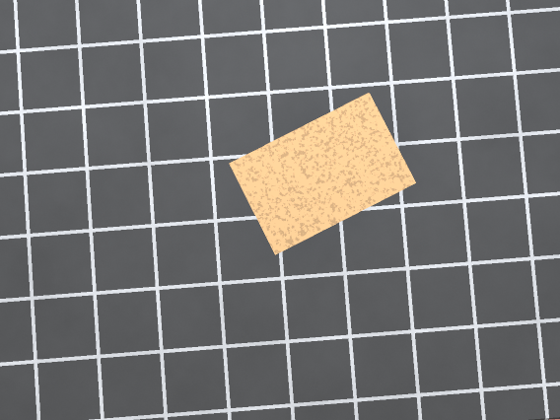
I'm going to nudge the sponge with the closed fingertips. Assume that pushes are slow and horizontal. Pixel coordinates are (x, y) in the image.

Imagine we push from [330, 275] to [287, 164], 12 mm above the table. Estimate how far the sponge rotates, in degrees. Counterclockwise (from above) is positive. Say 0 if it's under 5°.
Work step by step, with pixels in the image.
In the image, it goes mostly up.
The center of mass is at [322, 175].
The push's line passes left of the center of mass.
Pushing up, left of the center of mass, turns it clockwise.
Answer: -45
